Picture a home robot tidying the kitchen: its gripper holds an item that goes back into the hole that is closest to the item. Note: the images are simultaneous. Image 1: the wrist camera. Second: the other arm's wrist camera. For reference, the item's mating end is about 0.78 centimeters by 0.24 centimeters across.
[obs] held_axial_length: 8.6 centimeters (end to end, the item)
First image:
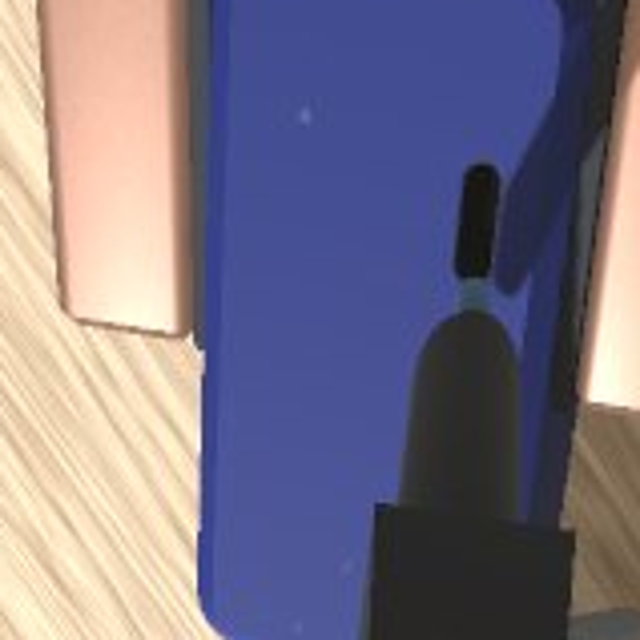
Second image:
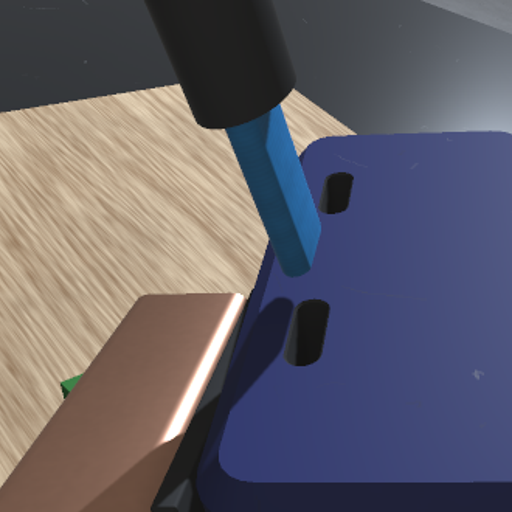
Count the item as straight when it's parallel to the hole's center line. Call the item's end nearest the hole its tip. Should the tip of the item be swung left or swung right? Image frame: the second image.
It should be swung left.
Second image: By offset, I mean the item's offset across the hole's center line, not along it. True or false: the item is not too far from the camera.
False
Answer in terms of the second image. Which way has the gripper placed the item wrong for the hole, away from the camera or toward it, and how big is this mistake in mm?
Away from the camera, 6.6 mm.
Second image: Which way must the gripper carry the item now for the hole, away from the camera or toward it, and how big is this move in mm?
Toward the camera, 6.6 mm.
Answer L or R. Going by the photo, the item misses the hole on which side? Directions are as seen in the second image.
R
